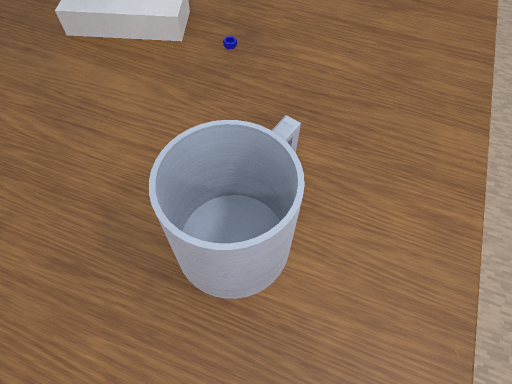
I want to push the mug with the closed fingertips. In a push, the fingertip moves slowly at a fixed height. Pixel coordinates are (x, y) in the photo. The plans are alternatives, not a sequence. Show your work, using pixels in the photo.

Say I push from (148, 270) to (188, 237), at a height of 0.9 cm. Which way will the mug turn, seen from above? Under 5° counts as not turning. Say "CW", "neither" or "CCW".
Center of mass: (236, 213)
Looking along the push, its line passes 2.1 cm left of the center of mass.
Pushing on the left turns it clockwise.
Answer: CW

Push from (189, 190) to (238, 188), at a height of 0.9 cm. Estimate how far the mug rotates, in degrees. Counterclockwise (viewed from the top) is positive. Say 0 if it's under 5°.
Center of mass: (236, 213)
Looking along the push, its line passes 3.8 cm left of the center of mass.
Pushing on the left turns it clockwise.
Answer: -20
